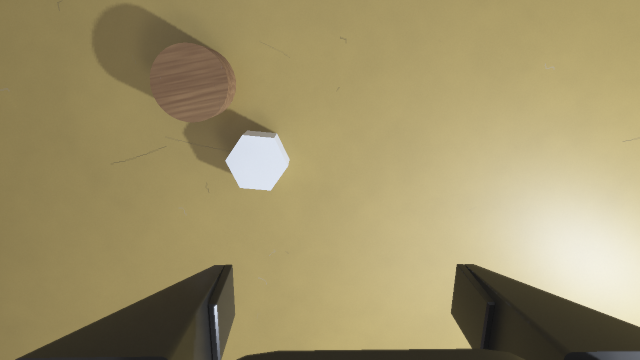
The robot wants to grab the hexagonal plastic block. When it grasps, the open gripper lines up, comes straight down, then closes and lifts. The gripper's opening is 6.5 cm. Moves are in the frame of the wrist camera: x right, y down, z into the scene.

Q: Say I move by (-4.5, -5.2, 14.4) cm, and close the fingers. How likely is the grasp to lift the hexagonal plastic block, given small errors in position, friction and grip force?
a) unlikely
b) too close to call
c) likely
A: c
